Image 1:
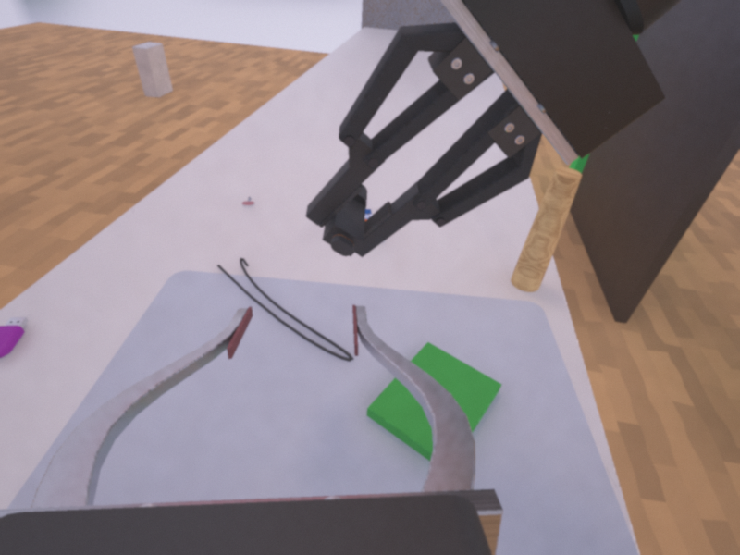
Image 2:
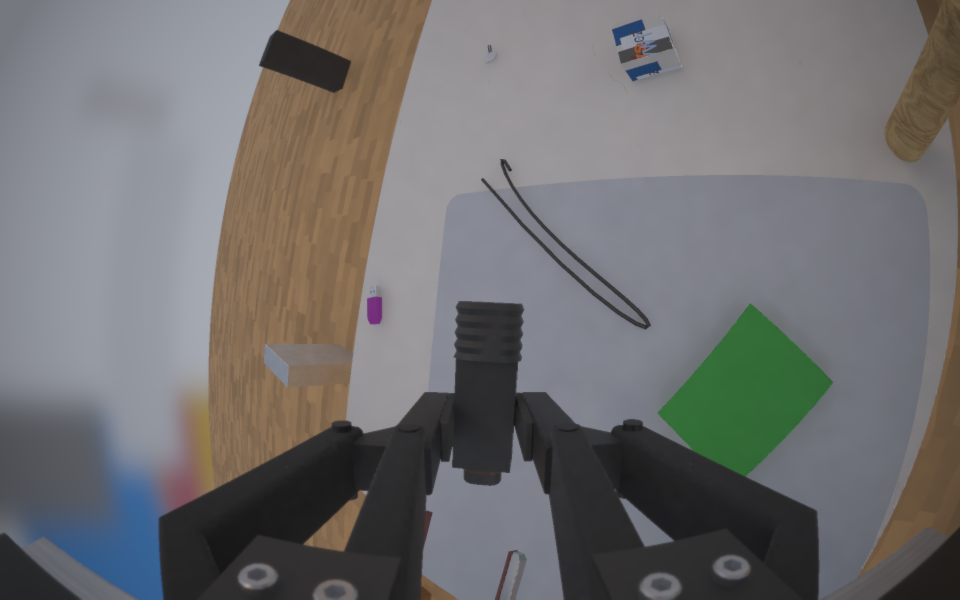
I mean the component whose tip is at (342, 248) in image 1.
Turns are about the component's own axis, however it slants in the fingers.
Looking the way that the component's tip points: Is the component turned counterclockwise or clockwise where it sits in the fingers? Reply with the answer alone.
clockwise
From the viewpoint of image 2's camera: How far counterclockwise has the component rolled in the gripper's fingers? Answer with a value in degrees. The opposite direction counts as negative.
-8
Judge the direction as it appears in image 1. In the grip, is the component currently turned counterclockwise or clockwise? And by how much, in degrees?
counterclockwise, 8 degrees
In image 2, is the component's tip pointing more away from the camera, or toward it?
away
